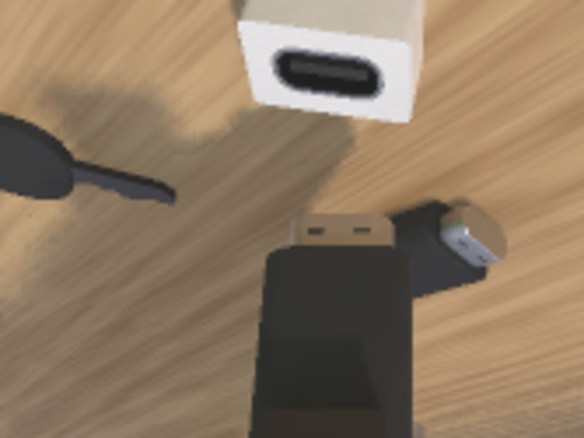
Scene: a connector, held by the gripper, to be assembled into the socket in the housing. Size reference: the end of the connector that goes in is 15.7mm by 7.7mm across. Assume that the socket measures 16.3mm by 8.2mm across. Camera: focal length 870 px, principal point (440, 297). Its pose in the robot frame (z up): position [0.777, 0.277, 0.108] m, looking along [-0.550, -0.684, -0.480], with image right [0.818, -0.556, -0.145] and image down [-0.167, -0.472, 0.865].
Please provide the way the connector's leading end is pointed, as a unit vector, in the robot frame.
[-0.13, 0.10, -0.99]
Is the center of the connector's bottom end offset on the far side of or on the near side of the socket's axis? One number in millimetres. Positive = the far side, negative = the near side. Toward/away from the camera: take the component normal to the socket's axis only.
6.5
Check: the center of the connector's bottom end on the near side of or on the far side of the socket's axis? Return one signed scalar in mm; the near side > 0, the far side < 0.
-6.5
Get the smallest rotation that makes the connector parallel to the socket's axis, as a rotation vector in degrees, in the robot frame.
[-6, -7, 0]
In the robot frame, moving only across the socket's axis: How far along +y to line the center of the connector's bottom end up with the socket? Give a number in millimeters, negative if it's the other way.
10.4
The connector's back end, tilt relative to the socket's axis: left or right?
Right
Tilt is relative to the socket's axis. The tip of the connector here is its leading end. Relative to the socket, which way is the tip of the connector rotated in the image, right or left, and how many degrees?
Left, 8.9 degrees
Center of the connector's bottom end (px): (342, 227)
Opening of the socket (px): (327, 74)
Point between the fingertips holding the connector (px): (334, 434)
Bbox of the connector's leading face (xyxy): [290, 213, 393, 240]
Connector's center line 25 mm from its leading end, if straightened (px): (307, 374)
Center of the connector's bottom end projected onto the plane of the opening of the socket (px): (369, 114)
